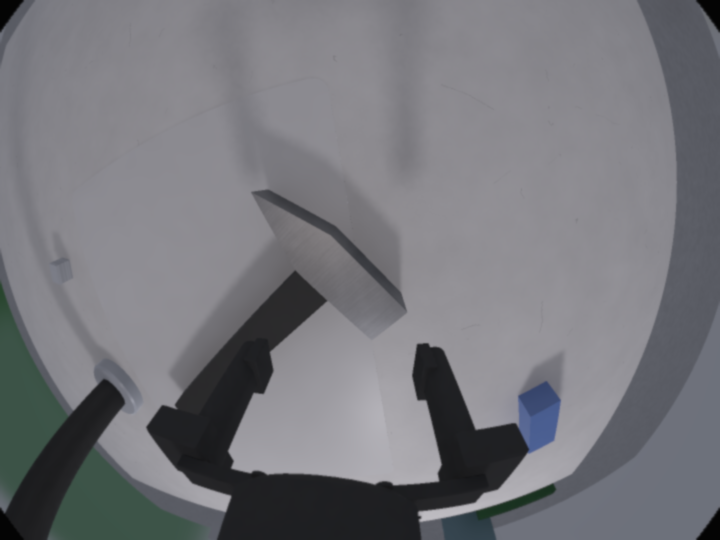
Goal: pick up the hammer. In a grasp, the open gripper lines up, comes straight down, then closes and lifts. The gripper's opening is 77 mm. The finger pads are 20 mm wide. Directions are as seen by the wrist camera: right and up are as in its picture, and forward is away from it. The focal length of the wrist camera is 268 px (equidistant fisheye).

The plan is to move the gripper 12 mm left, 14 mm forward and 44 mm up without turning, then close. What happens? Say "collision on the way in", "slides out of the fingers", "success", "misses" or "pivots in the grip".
misses

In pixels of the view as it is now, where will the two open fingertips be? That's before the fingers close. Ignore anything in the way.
[257, 274] and [390, 277]

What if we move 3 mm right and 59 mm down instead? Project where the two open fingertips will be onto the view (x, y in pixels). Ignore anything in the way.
[286, 443] and [413, 447]
